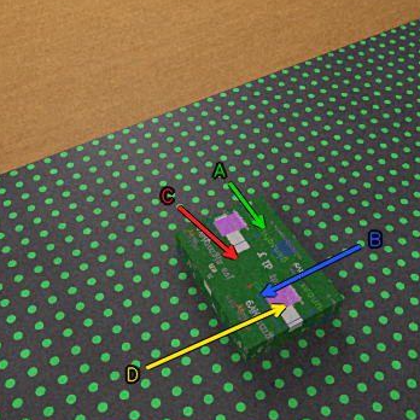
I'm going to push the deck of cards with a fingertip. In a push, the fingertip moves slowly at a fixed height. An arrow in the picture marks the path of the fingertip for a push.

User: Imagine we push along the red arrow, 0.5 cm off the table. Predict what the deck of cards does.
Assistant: It slides along with almost no turn.
